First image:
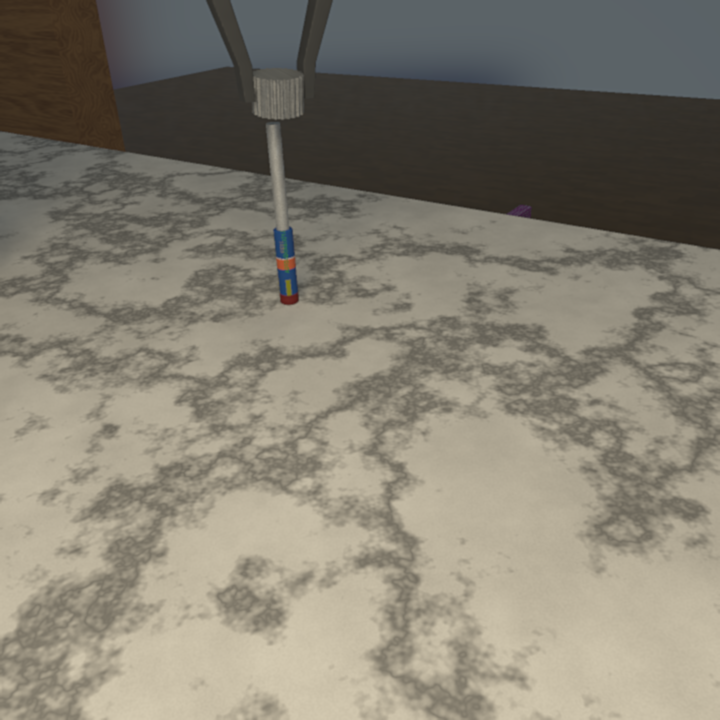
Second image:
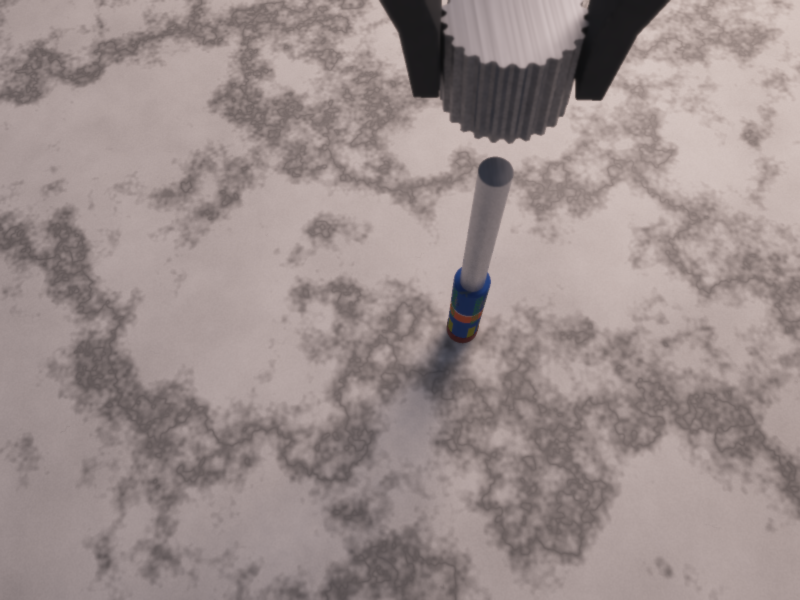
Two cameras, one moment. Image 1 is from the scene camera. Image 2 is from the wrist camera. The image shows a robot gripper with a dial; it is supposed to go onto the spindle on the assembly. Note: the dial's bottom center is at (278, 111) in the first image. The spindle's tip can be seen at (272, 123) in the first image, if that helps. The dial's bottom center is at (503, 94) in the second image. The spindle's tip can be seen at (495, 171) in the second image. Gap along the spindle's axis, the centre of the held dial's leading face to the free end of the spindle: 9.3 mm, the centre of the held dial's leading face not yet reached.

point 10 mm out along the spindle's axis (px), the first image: (271, 106)
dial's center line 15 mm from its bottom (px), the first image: (277, 85)
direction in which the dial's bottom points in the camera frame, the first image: [-0.03, 0.83, 0.56]
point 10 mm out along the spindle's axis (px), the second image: (501, 147)
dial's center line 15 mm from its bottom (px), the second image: (510, 41)
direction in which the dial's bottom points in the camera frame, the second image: [0.05, 0.45, 0.89]
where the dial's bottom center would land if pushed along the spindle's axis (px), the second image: (498, 119)
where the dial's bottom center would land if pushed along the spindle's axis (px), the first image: (279, 128)
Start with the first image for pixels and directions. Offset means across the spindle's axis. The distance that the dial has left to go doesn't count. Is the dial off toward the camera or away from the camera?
toward the camera
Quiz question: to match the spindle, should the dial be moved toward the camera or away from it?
Away from it
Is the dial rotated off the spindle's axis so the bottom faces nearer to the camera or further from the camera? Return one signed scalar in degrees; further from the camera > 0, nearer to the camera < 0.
5.1
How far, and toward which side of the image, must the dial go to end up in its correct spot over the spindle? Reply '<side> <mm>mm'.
left 4mm
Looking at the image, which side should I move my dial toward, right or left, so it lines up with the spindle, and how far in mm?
Left, 4 mm
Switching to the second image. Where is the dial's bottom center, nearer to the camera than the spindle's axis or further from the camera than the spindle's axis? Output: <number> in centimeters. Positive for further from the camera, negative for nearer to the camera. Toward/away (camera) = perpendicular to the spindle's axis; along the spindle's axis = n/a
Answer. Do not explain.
1.5
